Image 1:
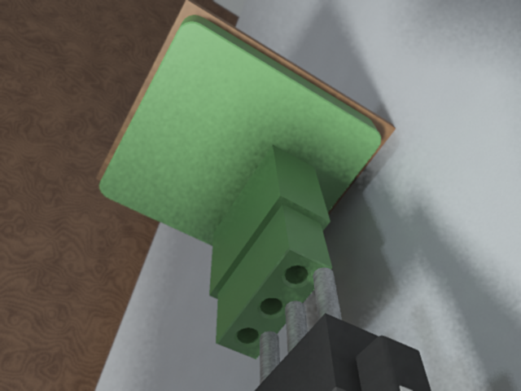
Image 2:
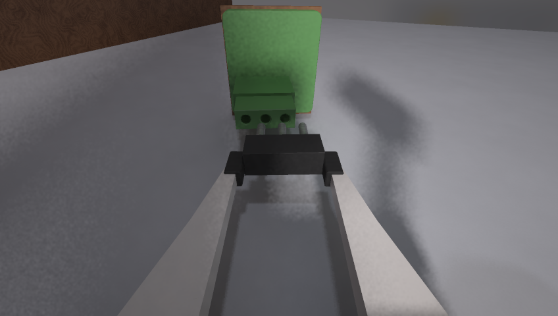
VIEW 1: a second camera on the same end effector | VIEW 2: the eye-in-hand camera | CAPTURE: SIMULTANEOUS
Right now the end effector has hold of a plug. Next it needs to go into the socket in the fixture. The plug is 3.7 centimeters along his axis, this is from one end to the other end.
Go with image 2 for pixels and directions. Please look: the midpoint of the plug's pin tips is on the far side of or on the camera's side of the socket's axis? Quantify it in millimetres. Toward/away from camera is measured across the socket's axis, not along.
Far side, 1 mm
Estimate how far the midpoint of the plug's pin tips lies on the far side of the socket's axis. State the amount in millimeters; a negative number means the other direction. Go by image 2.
1
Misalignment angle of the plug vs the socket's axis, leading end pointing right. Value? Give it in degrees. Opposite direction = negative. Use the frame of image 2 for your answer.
4.0
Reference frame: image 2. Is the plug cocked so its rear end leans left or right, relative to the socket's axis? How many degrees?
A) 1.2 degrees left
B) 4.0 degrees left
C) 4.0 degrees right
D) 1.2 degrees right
B
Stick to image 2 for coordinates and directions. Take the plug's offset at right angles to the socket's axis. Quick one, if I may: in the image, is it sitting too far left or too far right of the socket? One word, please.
right
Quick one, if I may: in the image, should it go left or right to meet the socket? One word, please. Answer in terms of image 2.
left
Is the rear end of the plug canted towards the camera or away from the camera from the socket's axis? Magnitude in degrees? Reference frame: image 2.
Towards, 0.7 degrees
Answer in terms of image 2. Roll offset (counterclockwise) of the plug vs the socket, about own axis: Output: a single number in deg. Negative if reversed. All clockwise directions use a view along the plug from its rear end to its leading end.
1.3
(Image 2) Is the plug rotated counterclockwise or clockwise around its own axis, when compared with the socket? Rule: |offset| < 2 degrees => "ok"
ok
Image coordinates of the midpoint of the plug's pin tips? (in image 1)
(295, 308)
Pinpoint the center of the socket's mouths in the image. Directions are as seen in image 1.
(271, 308)
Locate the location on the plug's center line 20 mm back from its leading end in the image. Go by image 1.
(300, 378)
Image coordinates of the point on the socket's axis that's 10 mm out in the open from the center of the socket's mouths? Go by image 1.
(274, 336)
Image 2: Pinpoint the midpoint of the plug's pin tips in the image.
(281, 126)
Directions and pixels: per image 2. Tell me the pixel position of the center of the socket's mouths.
(265, 119)
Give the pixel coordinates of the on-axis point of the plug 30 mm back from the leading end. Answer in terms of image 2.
(283, 156)
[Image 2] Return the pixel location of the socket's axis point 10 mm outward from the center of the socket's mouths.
(266, 127)
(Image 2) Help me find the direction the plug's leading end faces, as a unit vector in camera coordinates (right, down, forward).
[-0.01, -0.59, 0.81]
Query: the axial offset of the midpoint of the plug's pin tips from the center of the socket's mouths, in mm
9 mm
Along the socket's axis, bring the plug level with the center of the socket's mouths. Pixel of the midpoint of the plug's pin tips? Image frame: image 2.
(280, 119)
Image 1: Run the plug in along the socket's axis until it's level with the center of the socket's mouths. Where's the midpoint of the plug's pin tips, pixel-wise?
(291, 284)
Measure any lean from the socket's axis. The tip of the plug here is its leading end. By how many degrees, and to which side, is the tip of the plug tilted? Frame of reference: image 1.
2.7° to the right
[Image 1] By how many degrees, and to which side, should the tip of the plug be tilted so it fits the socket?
2.7° to the left
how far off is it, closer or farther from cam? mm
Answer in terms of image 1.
closer, 7 mm
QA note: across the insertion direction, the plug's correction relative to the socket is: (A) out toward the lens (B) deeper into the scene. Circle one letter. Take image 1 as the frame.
B
